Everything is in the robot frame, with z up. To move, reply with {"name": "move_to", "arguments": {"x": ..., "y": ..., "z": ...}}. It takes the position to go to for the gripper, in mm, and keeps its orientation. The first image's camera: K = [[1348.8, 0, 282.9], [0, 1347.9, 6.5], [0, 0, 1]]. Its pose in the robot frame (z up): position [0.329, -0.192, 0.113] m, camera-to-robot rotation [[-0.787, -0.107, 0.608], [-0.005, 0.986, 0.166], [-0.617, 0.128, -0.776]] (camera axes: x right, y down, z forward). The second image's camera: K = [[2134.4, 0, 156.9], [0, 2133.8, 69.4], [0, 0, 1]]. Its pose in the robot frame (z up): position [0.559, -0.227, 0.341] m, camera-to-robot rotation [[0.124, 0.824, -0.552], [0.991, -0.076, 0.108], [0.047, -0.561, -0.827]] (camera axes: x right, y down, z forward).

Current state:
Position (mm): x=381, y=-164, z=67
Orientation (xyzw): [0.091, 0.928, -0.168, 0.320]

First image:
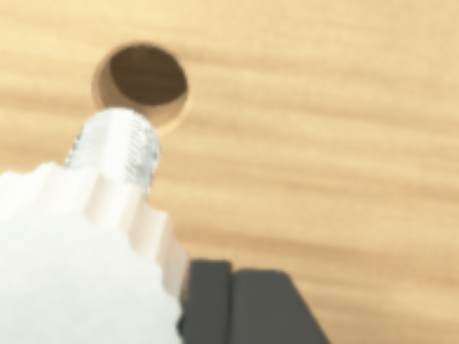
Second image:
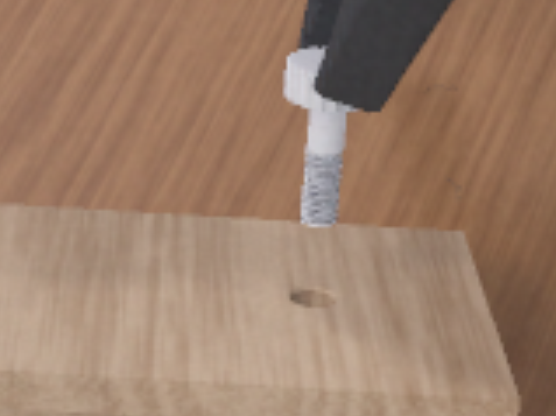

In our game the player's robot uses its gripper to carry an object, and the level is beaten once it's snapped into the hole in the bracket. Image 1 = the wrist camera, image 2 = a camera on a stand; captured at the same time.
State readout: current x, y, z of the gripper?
x=381, y=-164, z=67
